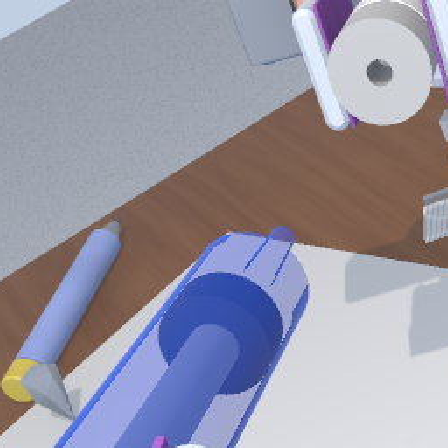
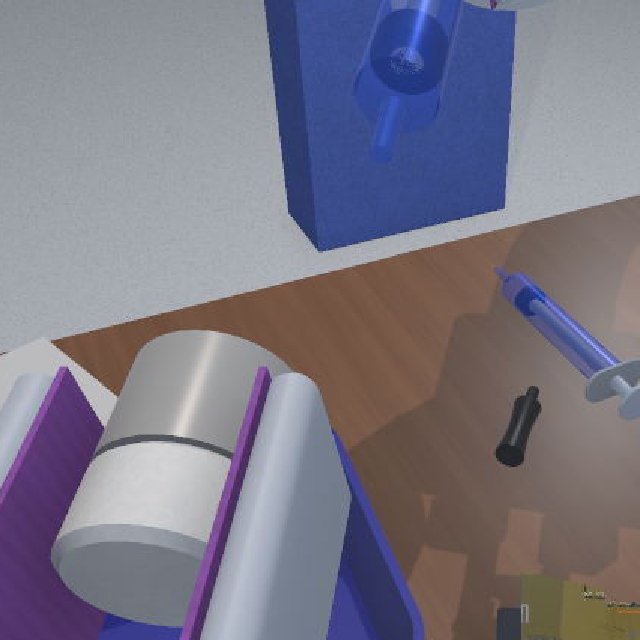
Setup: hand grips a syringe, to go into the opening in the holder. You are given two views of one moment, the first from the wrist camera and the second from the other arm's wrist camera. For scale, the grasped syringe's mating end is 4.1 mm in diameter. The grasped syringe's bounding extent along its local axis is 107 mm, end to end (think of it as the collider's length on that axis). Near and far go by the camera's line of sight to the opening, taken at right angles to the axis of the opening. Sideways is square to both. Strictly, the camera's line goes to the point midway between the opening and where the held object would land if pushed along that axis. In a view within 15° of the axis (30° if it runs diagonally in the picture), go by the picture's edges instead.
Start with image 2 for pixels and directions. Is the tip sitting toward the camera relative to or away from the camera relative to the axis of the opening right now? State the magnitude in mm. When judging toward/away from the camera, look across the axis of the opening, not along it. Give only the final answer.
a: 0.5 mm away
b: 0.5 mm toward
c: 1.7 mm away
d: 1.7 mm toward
c
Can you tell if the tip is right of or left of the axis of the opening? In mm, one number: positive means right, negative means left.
10.7
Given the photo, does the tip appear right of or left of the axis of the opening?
Right
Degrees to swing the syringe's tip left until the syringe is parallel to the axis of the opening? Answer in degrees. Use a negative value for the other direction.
-1.1
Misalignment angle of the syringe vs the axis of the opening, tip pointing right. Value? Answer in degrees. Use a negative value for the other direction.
-1.1
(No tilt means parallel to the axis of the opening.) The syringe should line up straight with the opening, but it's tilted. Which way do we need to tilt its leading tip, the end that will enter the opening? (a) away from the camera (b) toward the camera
b
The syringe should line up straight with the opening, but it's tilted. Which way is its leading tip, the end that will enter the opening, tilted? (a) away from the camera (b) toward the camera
a
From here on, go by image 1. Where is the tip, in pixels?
(283, 237)
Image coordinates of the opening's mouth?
(379, 73)
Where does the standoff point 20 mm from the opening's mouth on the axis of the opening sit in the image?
(364, 108)
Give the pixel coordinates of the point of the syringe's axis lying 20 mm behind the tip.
(243, 300)
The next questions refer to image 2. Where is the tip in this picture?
(380, 154)
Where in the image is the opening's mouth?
(221, 388)
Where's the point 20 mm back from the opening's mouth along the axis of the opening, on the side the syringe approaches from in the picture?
(263, 266)
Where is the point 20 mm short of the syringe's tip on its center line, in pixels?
(401, 80)
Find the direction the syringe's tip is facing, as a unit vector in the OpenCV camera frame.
[-0.07, 0.77, -0.63]
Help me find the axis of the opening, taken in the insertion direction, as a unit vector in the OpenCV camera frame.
[-0.03, 0.75, -0.66]
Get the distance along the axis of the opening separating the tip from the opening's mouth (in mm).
52.1
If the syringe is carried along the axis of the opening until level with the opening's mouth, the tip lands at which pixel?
(314, 423)
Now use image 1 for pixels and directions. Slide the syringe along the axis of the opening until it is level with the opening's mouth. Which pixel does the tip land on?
(341, 117)
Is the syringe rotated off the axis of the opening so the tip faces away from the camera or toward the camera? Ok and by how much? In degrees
0.1° away
